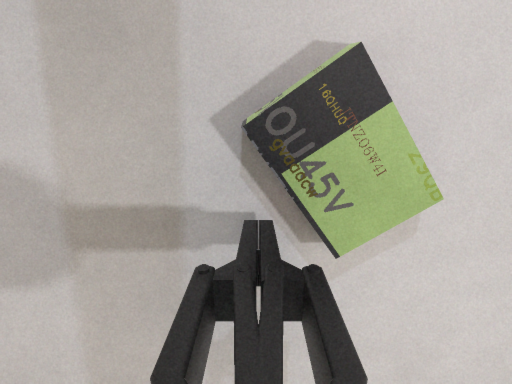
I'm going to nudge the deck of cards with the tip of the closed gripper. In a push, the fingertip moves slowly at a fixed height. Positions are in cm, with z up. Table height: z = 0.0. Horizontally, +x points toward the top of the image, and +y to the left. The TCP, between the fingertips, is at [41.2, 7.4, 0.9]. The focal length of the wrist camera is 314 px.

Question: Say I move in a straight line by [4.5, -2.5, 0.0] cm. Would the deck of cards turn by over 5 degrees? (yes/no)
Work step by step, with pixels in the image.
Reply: The push goes from [258, 236] to [311, 153].
In the image, it goes mostly up.
The center of mass is at [342, 159].
The push's line passes left of the center of mass.
Pushing up, left of the center of mass, turns it clockwise.
Answer: yes
